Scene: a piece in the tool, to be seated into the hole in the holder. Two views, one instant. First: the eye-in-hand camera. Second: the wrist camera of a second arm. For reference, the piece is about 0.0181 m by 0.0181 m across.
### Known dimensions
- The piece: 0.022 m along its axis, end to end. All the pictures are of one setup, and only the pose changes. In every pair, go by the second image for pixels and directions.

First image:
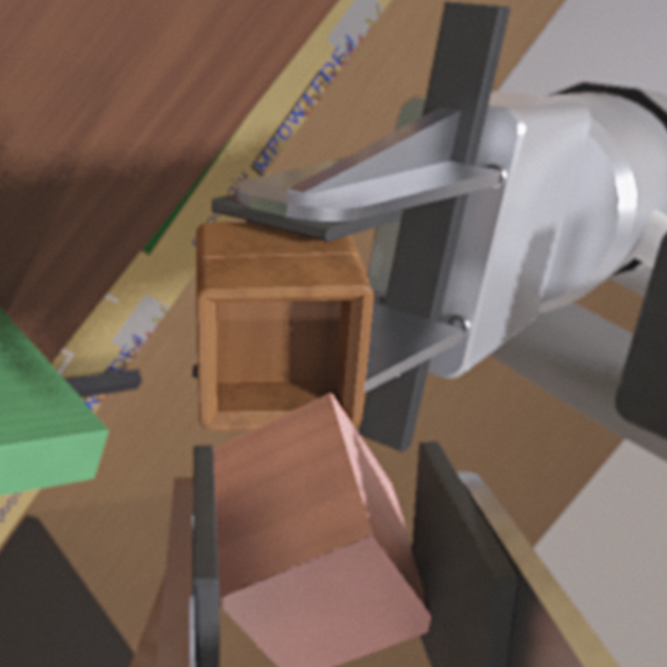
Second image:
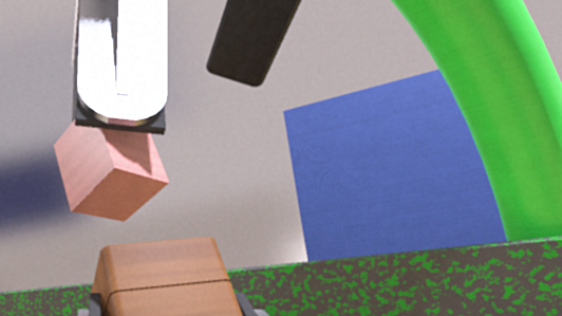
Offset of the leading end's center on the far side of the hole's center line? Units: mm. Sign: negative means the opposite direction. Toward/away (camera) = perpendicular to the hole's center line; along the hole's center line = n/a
-1
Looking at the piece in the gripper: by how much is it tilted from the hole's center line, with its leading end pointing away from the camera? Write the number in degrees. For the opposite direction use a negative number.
5
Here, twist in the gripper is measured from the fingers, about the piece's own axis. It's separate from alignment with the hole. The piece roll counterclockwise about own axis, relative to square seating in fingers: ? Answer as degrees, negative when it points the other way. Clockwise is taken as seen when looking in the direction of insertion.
29
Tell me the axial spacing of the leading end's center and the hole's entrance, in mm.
21

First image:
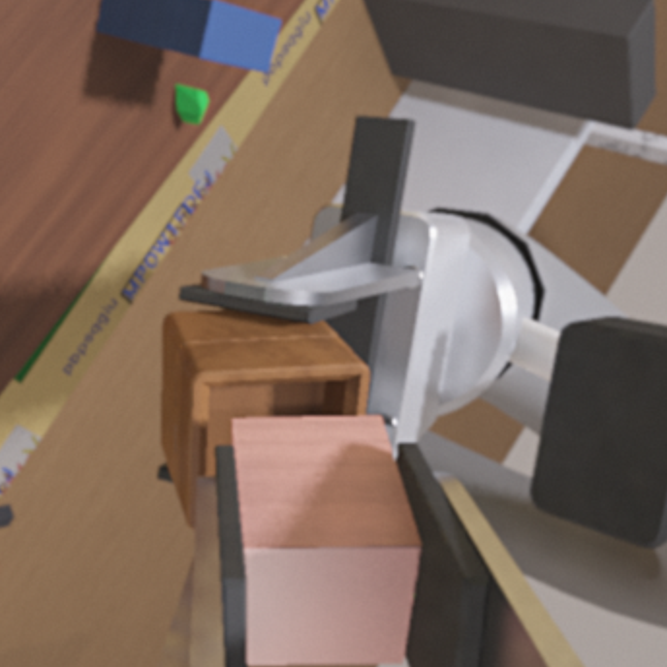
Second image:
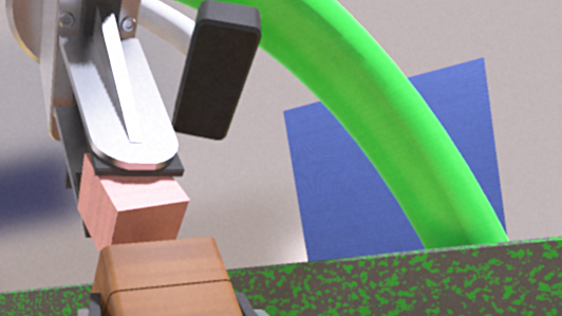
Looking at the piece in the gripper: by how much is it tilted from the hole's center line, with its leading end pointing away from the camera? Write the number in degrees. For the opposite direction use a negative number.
-7
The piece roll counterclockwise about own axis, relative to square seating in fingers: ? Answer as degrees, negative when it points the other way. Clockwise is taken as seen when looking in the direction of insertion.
0
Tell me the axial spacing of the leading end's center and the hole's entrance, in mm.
9

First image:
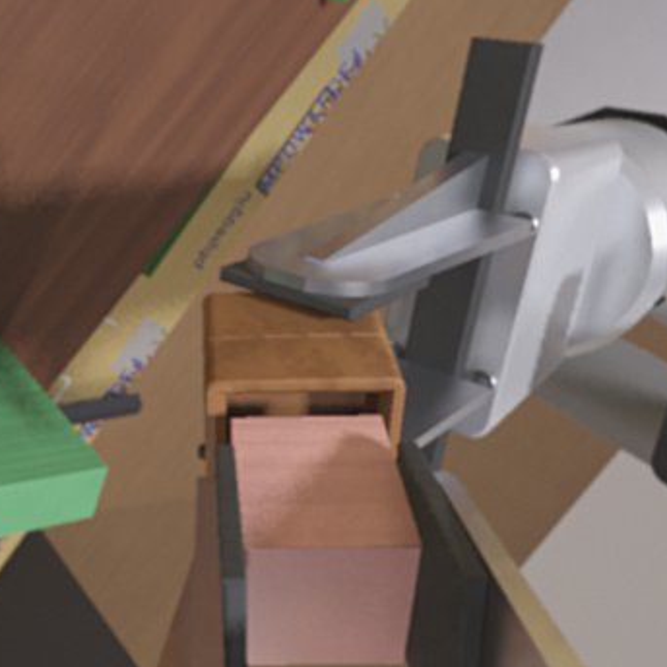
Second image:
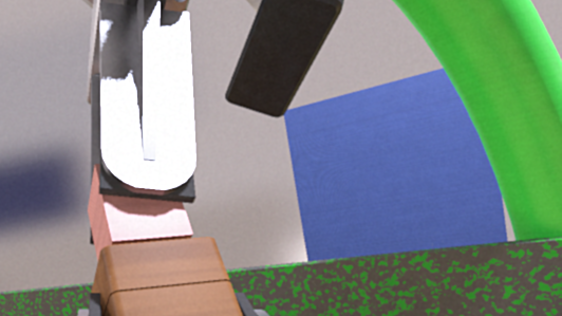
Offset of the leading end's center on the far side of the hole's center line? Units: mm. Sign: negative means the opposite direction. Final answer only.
0
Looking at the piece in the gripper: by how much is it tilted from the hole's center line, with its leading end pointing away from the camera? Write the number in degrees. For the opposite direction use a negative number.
0
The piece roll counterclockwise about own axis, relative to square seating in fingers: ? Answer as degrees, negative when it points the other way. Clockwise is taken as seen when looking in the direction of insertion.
0
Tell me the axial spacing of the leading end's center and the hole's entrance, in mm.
3

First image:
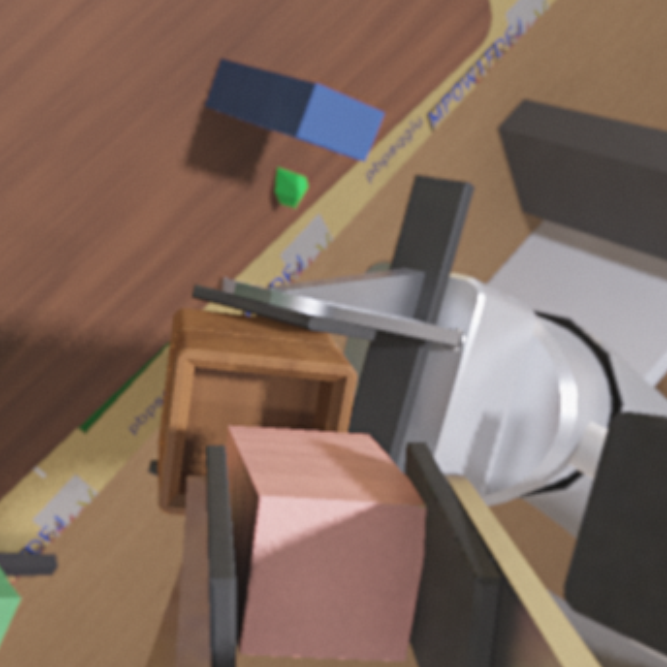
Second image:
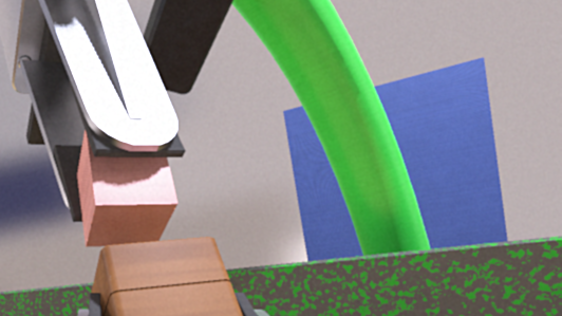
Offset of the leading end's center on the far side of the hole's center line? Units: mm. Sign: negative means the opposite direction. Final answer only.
-5
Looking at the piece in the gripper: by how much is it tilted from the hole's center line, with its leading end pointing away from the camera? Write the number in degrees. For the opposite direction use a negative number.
3
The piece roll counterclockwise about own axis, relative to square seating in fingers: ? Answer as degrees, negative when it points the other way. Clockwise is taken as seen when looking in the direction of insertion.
-7
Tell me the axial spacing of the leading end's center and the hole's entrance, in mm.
10
